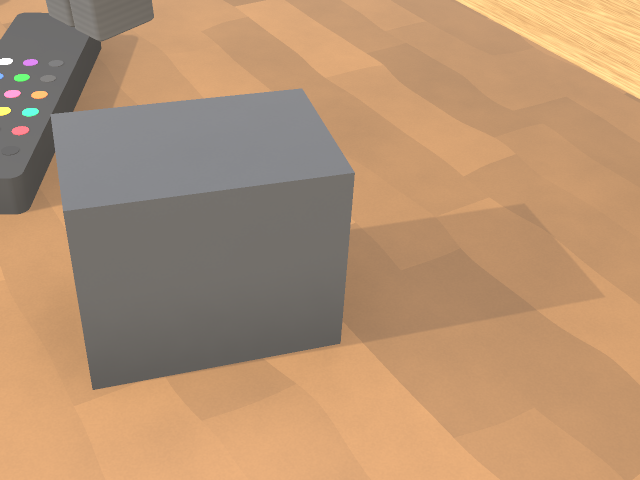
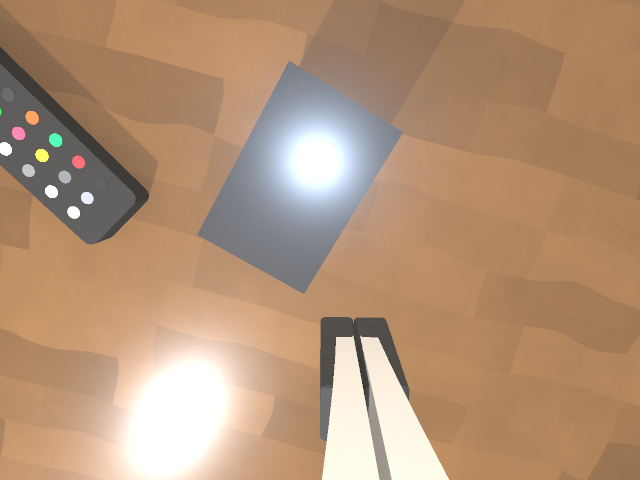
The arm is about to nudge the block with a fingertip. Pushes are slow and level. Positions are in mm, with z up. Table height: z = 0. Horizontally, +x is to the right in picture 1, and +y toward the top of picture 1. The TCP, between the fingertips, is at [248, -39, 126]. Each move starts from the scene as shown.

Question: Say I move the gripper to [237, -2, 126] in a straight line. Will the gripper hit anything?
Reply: No.

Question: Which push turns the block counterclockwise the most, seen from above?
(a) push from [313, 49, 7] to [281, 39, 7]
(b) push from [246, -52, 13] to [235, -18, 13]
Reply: (a)

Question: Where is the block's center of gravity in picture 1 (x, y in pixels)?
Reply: [201, 233]

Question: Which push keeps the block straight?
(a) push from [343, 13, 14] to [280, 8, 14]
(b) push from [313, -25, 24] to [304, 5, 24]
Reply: (a)

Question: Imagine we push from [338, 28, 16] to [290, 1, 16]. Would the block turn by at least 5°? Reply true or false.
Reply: true

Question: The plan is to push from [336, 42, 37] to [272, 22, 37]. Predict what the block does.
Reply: It slides, and turns counterclockwise by about 20° (seen from above).

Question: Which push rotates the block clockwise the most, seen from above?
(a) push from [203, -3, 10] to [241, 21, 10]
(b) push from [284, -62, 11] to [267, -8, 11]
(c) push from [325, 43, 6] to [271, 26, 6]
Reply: (a)

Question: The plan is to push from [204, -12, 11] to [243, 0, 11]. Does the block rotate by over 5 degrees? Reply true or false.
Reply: false

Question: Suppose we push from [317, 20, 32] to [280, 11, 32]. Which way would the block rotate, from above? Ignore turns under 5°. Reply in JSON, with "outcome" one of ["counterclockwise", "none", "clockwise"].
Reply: {"outcome": "none"}
